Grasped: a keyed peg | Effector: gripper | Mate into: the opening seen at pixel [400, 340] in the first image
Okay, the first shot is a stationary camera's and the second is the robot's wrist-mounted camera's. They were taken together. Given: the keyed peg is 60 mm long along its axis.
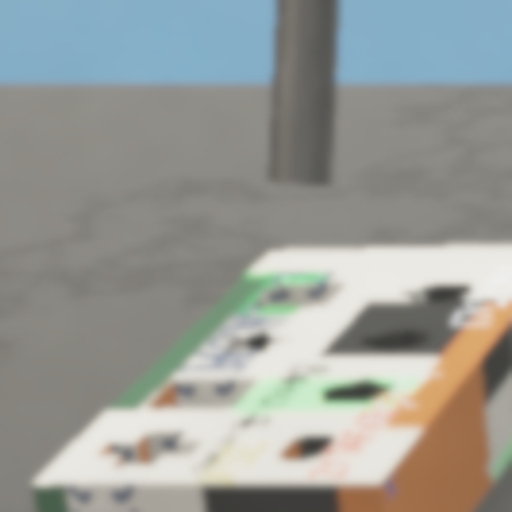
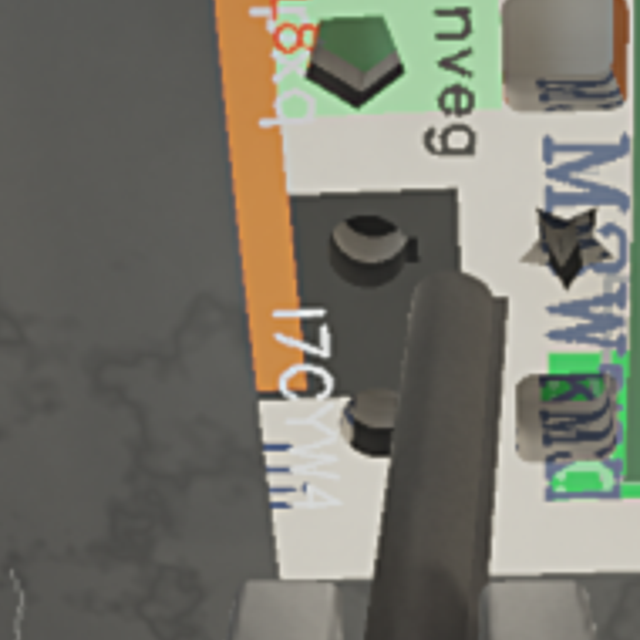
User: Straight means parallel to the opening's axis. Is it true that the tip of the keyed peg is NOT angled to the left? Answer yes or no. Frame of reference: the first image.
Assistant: no

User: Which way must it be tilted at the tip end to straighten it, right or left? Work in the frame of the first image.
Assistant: right

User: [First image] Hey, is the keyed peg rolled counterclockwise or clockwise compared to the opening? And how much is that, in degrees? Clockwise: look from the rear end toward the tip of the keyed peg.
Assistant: Clockwise, 3°

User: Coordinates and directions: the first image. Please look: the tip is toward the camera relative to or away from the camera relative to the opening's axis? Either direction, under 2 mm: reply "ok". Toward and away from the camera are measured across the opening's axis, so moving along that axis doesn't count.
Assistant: ok

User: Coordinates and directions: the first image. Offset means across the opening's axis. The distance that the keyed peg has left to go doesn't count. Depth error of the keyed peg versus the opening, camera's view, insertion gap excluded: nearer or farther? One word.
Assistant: nearer

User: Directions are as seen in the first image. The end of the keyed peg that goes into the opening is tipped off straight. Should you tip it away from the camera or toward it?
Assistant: away
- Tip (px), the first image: (304, 184)
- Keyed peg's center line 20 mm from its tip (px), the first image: (310, 45)
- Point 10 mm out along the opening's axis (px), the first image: (393, 275)
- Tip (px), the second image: (453, 302)
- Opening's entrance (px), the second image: (367, 251)
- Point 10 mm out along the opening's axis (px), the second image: (362, 287)
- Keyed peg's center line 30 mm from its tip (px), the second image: (427, 536)
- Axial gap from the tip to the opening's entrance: 25.7 mm
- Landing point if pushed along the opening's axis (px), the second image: (453, 208)
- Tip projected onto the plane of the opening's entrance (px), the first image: (324, 352)

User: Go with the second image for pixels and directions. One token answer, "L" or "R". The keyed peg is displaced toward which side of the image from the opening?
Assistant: R

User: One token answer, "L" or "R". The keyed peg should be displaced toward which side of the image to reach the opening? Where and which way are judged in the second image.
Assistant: L
